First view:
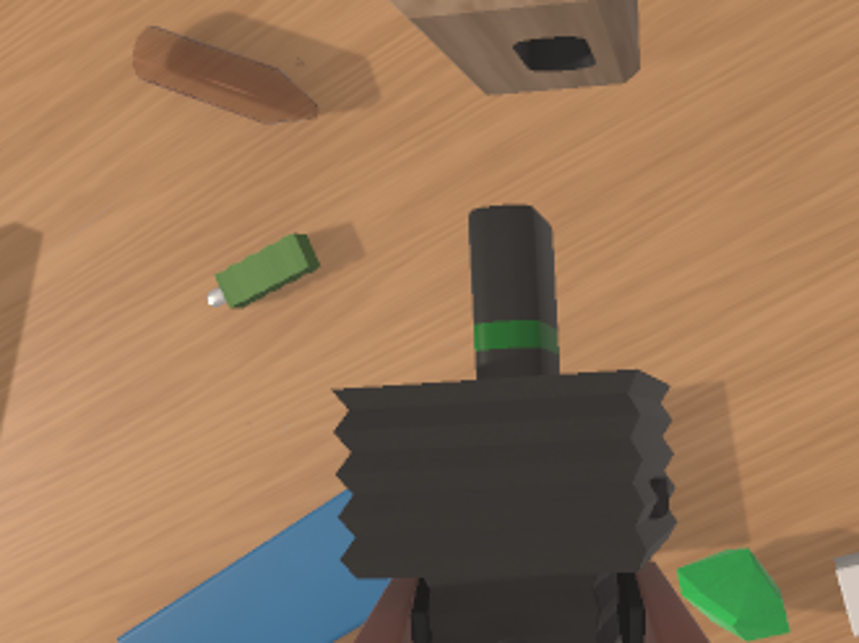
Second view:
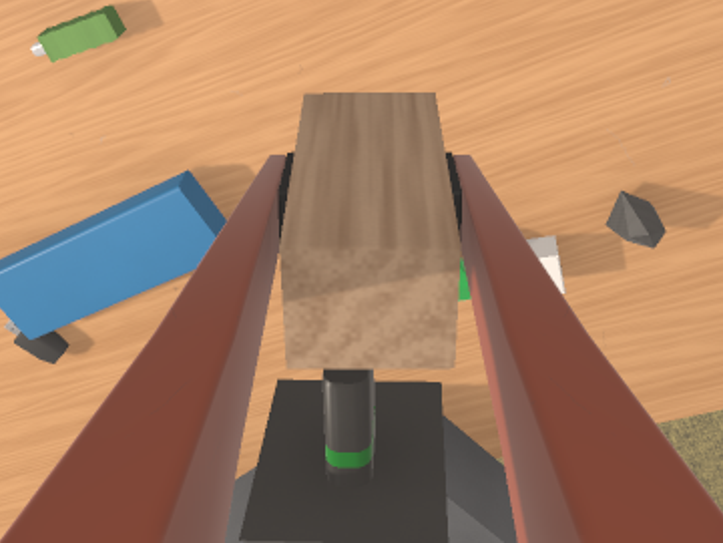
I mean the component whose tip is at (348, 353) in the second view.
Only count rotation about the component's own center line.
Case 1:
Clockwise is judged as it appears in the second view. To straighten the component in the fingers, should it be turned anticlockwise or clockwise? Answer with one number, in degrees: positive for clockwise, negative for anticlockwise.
-13

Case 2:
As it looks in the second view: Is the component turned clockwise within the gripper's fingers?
Yes
